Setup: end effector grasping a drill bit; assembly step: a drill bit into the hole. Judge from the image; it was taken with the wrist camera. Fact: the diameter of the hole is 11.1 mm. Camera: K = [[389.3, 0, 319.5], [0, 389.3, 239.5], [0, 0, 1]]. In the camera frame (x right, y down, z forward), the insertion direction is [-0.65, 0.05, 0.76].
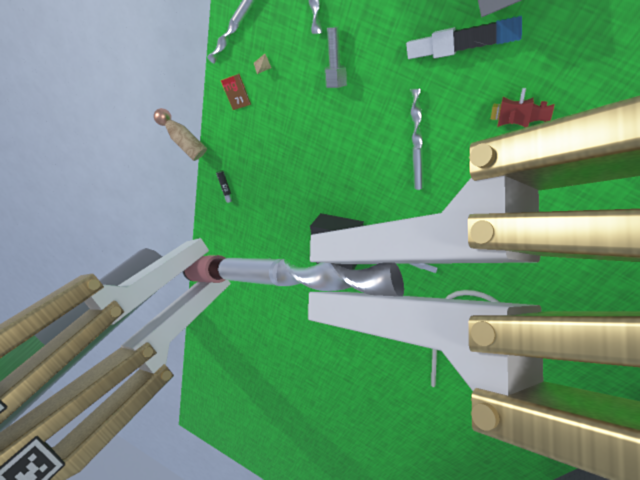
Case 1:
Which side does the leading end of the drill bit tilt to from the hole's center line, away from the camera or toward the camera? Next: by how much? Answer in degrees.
away, 2°

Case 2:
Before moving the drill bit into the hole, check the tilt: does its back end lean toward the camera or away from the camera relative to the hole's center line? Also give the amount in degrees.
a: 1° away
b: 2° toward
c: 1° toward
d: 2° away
b

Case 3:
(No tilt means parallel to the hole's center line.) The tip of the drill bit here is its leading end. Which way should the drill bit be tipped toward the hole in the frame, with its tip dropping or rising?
dropping

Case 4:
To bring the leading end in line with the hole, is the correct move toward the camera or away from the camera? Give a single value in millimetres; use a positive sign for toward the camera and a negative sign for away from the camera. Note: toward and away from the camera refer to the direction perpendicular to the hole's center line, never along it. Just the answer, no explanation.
-3.5
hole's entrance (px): (218, 269)
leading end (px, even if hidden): (227, 268)
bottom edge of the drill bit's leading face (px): (227, 277)
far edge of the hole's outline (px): (228, 269)
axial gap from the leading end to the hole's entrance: 17.1 mm
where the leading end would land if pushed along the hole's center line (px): (211, 268)
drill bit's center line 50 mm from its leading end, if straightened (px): (291, 269)
